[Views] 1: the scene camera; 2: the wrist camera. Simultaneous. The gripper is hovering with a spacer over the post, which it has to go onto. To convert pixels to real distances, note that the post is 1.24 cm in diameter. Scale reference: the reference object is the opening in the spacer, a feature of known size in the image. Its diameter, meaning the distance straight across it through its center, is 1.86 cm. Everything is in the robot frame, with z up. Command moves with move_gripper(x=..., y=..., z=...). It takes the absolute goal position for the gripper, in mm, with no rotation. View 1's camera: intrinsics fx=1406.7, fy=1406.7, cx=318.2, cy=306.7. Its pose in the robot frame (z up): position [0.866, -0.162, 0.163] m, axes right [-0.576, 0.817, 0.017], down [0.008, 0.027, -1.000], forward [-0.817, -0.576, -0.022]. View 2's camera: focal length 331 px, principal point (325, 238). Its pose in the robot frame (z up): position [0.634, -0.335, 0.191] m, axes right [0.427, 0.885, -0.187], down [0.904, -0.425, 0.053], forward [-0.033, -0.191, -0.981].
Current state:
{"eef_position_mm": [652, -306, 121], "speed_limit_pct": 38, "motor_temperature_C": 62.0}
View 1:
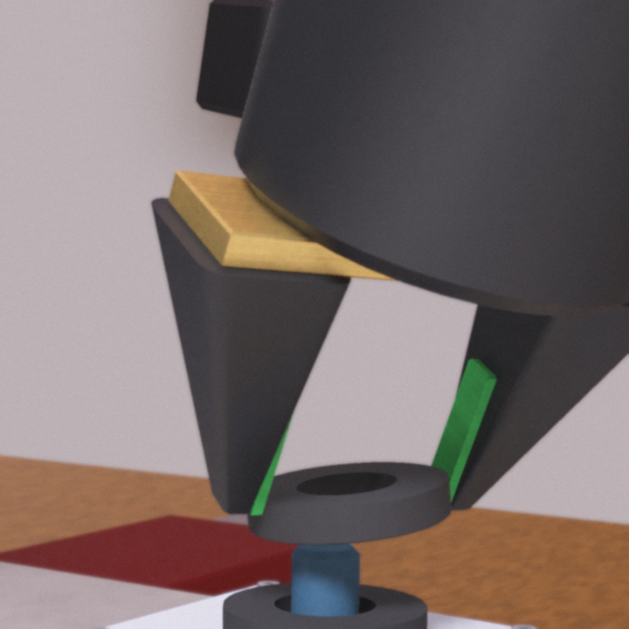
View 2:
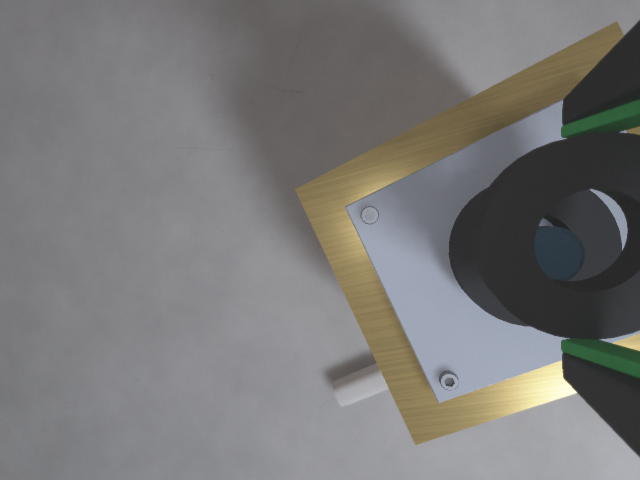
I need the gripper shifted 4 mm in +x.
move_gripper(x=656, y=-306, z=121)

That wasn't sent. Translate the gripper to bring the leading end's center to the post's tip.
move_gripper(x=656, y=-309, z=116)
